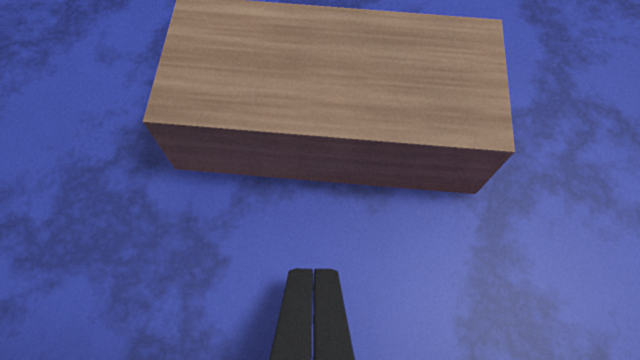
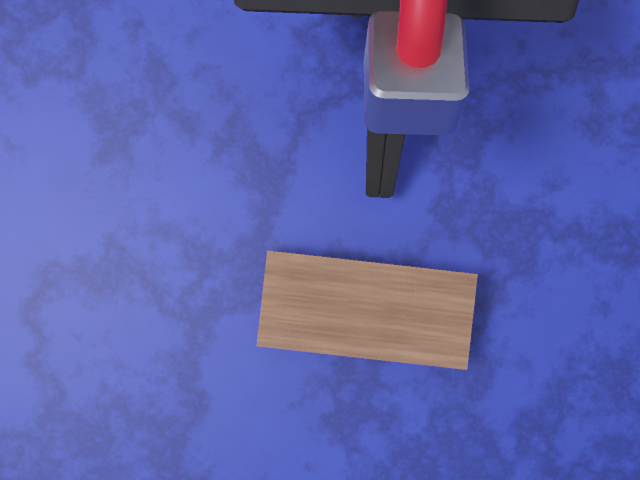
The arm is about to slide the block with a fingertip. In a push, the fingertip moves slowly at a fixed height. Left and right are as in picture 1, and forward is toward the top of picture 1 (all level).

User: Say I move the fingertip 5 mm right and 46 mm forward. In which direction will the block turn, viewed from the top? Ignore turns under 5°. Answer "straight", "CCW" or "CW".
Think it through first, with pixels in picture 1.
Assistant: The push goes from [313, 274] to [330, 124].
In picture 1, it goes mostly up.
The center of mass is at [331, 97].
The push's line passes through the center of mass.
Pushing up, through the center of mass, slides it with almost no turn.
Answer: straight

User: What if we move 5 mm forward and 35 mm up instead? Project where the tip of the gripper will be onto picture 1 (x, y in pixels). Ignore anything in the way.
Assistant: [313, 213]
